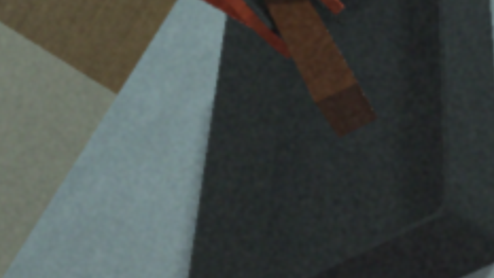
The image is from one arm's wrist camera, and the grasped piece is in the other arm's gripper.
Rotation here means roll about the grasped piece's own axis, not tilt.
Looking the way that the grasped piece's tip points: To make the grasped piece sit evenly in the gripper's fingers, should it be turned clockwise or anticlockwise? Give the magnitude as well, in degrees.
clockwise, 15°

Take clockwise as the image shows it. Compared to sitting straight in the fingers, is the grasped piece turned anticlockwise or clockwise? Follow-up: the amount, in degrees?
clockwise, 15°

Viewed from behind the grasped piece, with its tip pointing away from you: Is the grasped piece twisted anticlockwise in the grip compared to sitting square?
yes

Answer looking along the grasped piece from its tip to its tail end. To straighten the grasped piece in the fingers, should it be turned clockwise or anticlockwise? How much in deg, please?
anticlockwise, 15°
